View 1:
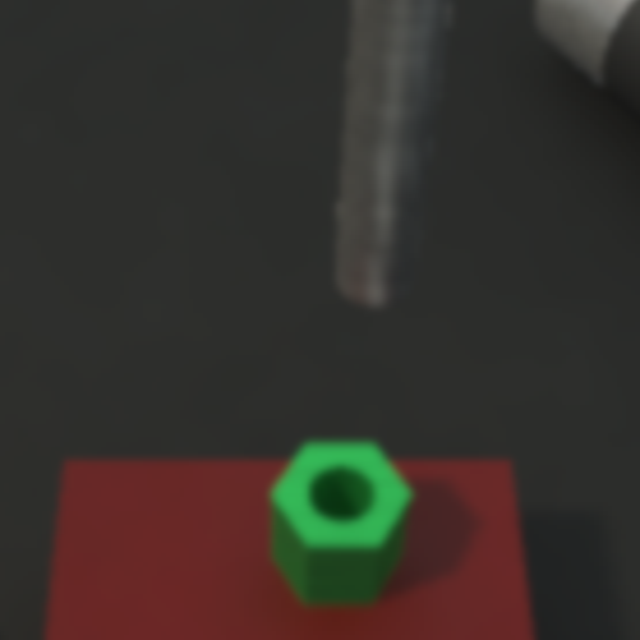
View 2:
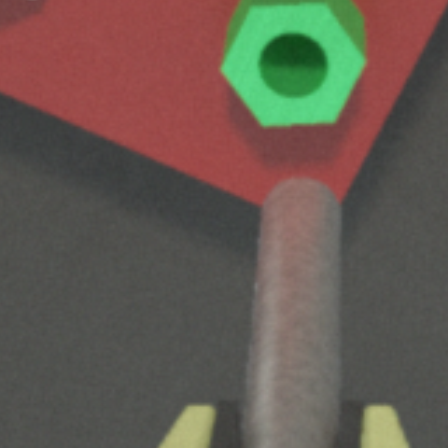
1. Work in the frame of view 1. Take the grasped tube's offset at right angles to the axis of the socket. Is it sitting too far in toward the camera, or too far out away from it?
Too far out away from it
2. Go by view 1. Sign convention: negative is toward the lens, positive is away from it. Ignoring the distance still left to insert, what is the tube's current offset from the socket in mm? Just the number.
3
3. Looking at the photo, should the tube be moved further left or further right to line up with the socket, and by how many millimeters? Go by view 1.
Further left, 1 mm
